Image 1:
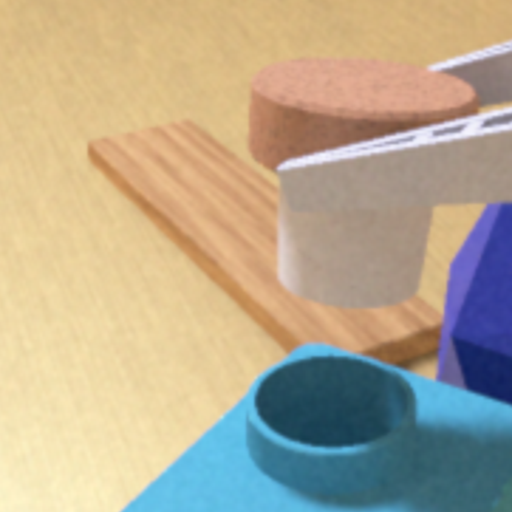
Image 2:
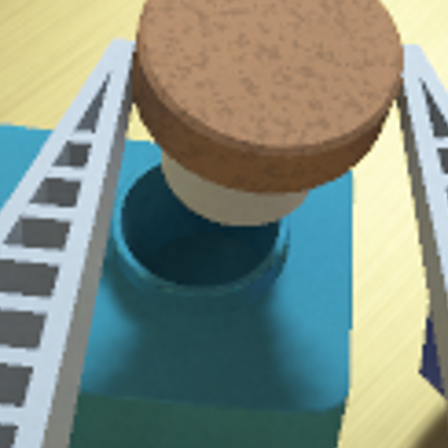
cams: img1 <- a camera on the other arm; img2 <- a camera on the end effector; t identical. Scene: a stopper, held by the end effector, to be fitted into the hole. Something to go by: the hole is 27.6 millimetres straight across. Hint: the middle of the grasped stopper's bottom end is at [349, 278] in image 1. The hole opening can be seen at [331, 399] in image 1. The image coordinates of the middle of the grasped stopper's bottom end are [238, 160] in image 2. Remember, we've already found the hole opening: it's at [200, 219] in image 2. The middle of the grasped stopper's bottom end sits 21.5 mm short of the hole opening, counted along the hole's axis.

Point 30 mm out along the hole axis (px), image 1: [334, 253]
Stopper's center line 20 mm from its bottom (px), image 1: [358, 169]
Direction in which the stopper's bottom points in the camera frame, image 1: [-0.08, 0.92, 0.39]
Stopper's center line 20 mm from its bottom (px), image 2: [257, 96]
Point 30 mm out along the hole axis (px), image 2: [193, 134]
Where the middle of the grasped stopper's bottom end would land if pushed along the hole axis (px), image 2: [240, 218]
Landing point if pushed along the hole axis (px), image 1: [346, 379]
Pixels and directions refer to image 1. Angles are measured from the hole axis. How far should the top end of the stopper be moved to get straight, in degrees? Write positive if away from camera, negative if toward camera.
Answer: -8°
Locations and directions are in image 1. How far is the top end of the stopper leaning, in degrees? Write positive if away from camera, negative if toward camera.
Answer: +8°
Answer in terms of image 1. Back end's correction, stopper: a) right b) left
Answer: b
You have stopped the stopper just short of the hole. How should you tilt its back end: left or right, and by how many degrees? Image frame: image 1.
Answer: Left, 3°
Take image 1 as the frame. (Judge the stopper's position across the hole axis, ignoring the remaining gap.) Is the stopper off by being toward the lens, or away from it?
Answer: Away from the lens, 6.3 mm.
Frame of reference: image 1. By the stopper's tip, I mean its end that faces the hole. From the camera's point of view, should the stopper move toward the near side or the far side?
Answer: Toward the near side.
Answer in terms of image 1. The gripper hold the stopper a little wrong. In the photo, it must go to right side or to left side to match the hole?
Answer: Left side
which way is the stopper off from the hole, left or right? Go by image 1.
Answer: right
